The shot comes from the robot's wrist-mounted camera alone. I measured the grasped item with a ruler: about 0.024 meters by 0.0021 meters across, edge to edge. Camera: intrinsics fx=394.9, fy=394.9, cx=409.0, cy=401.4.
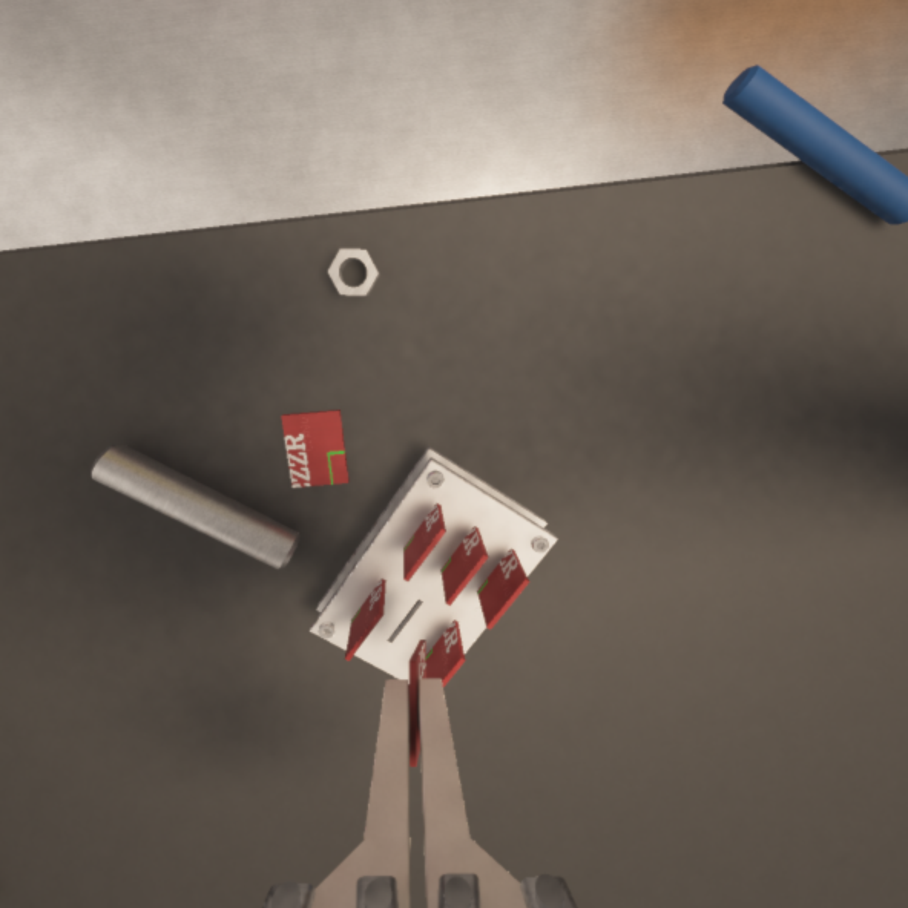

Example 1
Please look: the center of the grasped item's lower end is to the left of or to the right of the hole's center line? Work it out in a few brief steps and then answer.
Leading end at [423, 678], hole at [405, 621]
Gap along the axis ≈ 28.6 mm
Pushed straight in, it lands at [419, 618]
Its miss has a component of 15.0 px to the right
Scale that way ≈ 2.37 px/mm
Offset = 15.0 / 2.37 = 6.3 mm
Answer: Right
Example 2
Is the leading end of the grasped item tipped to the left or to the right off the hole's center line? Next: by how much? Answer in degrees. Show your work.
Leading end at [423, 678]
30 mm back along its center line: [413, 709]
If it were straight, that would be at [428, 775]
The difference has a component of 13.1 px to the left
At about 3.58 px/mm, that's 13.1 / 3.58 = 3.7 mm
Its rear end leans asin(3.7 / 30) = 7° that way, so its leading end points to the right
Answer: Right, 7°
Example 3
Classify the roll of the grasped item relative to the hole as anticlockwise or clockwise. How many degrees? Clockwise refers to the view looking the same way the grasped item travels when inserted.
Anticlockwise, 35°
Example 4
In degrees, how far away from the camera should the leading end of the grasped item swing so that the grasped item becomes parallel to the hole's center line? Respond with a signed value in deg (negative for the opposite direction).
-34
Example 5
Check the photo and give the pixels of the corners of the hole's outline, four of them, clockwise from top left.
[418, 598], [423, 601], [391, 643], [386, 640]
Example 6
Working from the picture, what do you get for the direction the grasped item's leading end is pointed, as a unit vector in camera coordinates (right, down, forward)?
[0.13, 0.36, 0.92]
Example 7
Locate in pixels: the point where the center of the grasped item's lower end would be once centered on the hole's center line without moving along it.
[405, 682]
